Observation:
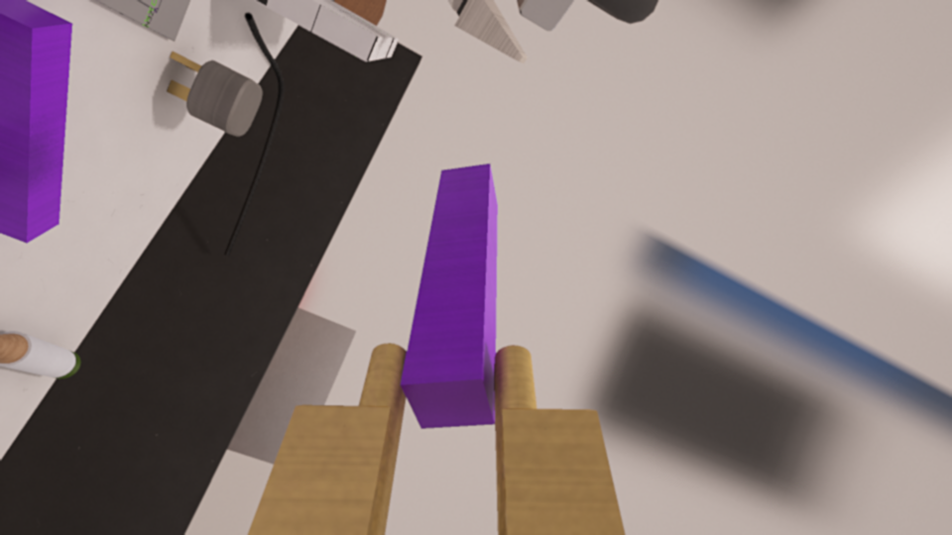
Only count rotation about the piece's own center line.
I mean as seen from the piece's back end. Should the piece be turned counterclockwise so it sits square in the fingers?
No
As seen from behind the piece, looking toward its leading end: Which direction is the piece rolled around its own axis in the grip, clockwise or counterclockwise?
Counterclockwise
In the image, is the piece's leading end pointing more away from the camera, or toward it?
Away
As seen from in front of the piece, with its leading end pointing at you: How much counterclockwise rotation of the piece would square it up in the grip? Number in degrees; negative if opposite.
11
